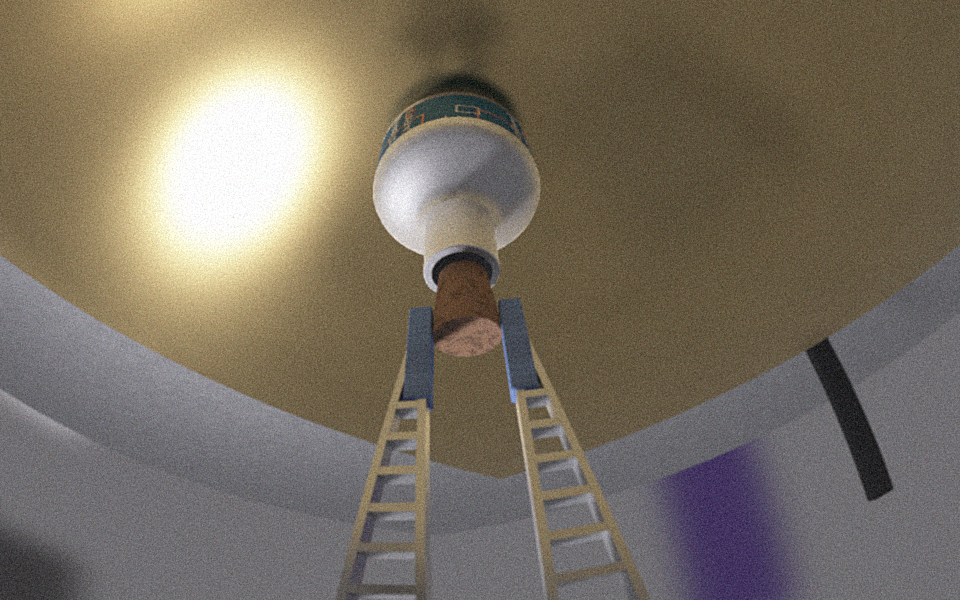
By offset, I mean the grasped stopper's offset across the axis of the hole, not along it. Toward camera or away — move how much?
1.8 mm toward the camera.

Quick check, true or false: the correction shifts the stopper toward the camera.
True

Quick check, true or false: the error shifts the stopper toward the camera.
False
